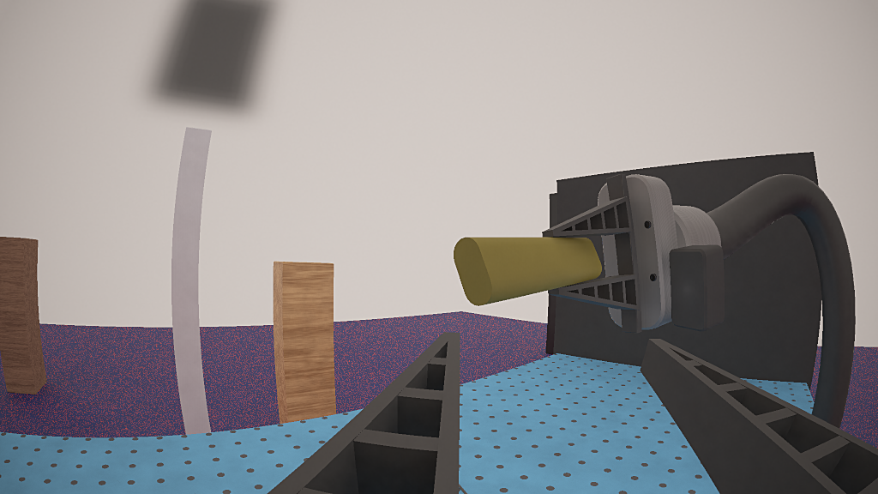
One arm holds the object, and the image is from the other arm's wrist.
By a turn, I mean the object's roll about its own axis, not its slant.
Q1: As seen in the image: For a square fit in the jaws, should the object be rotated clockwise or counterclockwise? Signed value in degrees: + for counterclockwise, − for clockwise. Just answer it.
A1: -18

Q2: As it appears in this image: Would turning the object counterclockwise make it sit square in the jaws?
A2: No

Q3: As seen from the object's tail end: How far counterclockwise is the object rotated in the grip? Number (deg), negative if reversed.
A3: -18
